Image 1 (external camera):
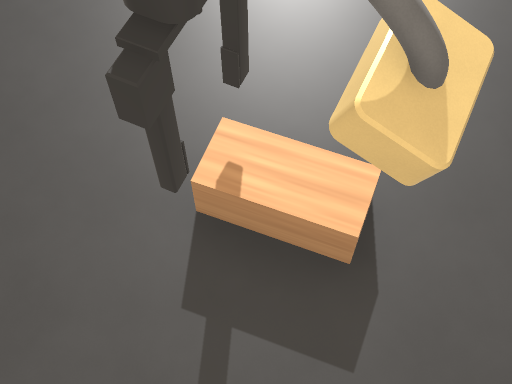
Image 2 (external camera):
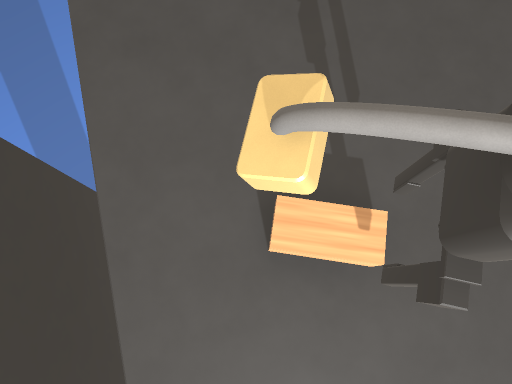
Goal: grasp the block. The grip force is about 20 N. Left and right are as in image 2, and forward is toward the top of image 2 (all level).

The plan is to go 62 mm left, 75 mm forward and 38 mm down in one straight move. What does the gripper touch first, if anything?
The block
